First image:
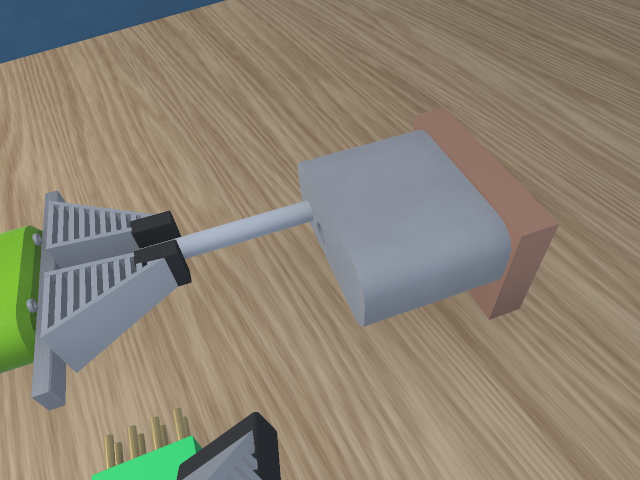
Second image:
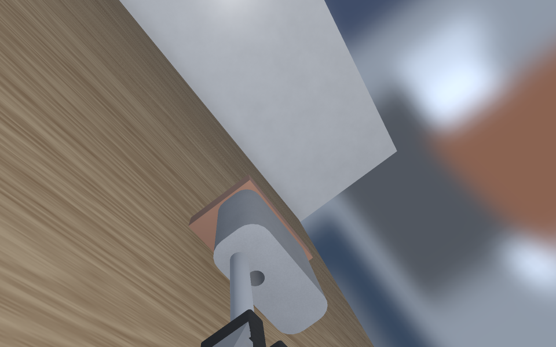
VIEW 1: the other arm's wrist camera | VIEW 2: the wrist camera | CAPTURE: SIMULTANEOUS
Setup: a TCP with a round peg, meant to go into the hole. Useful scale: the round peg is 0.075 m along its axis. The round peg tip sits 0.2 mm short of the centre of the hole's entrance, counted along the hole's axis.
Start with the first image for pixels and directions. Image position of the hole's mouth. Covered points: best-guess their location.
(321, 233)

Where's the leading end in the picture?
(309, 210)

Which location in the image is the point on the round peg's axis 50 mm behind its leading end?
(197, 243)

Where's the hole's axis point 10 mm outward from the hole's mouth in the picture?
(298, 240)

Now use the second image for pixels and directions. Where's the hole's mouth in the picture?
(255, 278)

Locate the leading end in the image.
(239, 260)

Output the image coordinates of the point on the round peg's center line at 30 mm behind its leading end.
(241, 297)

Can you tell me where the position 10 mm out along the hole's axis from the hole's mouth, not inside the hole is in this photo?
(257, 290)

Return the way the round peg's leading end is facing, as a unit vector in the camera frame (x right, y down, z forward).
[-0.15, -0.29, 0.95]

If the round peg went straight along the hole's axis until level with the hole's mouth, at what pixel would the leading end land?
(239, 259)

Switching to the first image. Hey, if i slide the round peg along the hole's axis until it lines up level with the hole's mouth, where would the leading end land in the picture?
(310, 210)

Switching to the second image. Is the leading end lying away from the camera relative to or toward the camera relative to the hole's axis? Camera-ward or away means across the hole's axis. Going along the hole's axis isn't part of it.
Toward

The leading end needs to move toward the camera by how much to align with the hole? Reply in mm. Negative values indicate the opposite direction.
-12.4

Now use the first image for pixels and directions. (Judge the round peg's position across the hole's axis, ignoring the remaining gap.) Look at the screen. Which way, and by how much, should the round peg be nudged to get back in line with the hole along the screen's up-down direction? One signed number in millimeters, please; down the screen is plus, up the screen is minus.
+10.9 mm

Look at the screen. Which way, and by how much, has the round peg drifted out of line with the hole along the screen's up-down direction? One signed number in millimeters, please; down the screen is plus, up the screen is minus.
-10.9 mm
